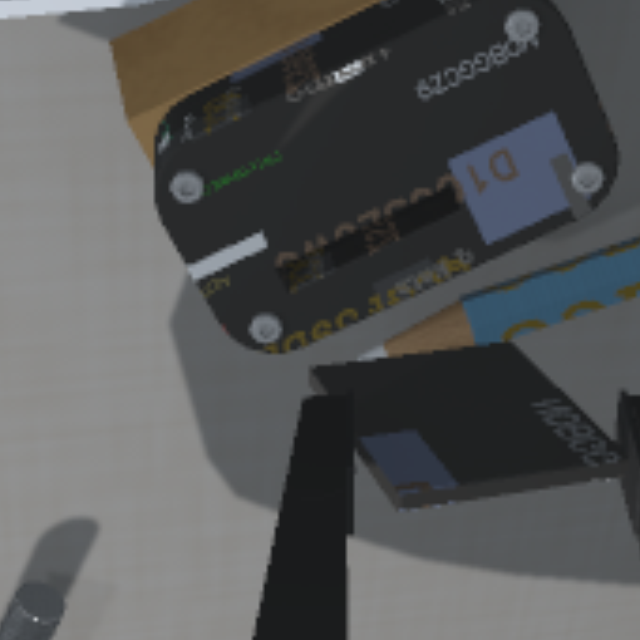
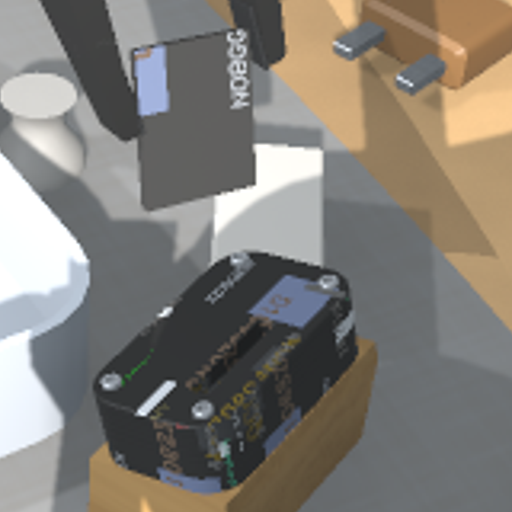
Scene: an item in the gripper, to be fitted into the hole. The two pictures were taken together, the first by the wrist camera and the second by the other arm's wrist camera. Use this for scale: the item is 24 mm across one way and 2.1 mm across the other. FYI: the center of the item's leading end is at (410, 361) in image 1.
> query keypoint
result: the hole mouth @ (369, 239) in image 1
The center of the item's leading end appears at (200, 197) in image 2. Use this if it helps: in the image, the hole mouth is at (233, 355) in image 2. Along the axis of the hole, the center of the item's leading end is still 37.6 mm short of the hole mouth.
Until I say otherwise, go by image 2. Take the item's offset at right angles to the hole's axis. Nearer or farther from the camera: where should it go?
nearer
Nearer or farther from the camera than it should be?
farther
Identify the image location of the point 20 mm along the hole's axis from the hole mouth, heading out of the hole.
(217, 275)
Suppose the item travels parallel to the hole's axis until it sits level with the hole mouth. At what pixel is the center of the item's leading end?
(231, 352)
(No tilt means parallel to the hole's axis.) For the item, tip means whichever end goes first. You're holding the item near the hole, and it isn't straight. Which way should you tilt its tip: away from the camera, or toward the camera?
away
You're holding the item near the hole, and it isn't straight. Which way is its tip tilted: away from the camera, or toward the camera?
toward
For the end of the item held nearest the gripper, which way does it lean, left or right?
right
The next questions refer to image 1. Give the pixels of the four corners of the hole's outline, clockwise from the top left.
(277, 268), (451, 186), (462, 209), (289, 291)
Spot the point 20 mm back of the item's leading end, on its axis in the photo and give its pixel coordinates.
(472, 433)
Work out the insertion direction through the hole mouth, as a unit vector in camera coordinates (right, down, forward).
[-0.10, -0.45, 0.89]
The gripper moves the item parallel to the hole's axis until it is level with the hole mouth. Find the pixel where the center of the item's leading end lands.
(372, 232)
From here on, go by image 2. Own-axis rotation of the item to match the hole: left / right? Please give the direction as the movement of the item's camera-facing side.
right
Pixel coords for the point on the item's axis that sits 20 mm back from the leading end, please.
(194, 99)
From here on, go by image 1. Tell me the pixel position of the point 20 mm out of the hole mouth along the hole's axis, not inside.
(388, 303)
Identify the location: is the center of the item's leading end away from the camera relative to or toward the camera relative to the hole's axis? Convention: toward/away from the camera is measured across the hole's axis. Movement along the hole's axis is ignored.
toward
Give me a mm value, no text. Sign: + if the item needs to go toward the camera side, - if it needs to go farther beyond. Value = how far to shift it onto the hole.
-0.9
